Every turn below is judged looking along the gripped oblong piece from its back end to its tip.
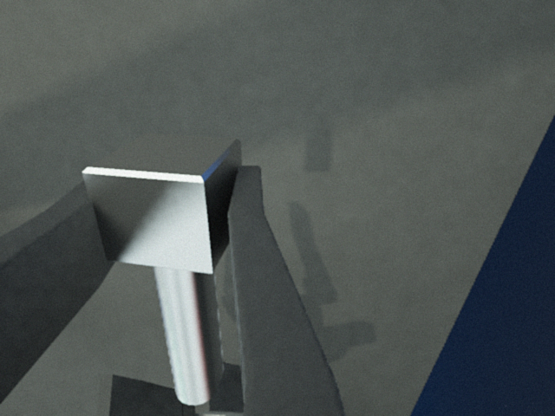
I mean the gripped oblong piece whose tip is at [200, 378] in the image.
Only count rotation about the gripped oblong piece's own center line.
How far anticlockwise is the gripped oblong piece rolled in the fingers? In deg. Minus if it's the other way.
-11
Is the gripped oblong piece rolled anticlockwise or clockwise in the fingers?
Clockwise
